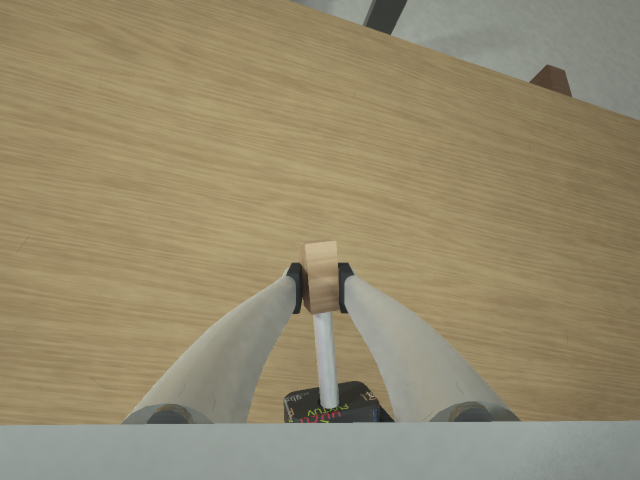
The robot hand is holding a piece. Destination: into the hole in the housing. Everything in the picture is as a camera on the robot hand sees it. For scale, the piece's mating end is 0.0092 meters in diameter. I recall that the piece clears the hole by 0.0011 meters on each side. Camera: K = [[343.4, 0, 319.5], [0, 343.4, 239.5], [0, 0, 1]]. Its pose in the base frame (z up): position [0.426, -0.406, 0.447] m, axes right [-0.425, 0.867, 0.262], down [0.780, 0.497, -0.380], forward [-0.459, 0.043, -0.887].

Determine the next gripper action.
Swing the piece's tail end 4 degrees right, pivoting on its tip. Move the piece 4 mm away from the camera. Then push it straight in.
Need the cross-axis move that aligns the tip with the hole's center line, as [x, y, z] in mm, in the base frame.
[-1.9, -0.4, -3.3]
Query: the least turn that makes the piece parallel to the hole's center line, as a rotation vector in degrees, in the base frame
[-2, 0, -3]
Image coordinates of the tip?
(330, 402)
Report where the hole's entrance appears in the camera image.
(329, 401)
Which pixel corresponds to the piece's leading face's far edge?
(329, 397)
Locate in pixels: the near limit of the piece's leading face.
(330, 408)
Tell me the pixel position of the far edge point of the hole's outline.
(329, 395)
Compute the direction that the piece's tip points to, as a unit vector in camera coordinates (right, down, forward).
[0.08, 0.99, 0.10]
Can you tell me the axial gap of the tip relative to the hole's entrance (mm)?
2 mm
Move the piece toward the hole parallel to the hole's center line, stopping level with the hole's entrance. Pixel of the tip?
(330, 406)
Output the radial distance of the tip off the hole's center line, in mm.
4 mm
